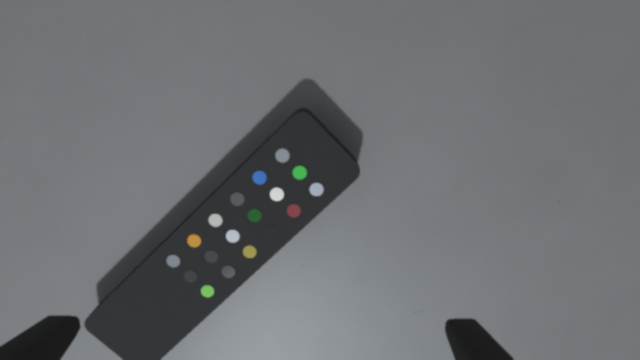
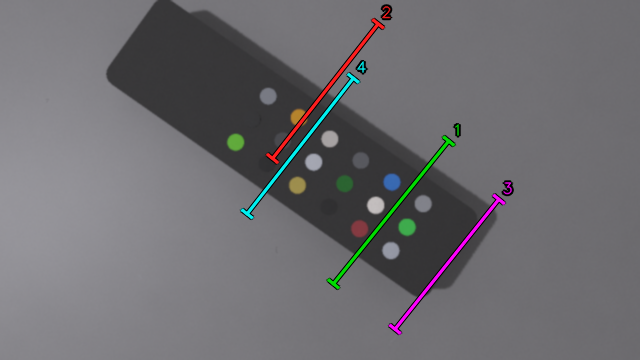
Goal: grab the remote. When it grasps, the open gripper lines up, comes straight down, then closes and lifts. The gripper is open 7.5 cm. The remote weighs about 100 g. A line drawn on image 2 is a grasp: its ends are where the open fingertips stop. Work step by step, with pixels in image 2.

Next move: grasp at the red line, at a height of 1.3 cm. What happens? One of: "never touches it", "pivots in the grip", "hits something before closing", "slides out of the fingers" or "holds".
Open fingertips: (272, 158) and (378, 23)
Way in: a finger hits the remote at (262, 162).
Answer: hits something before closing
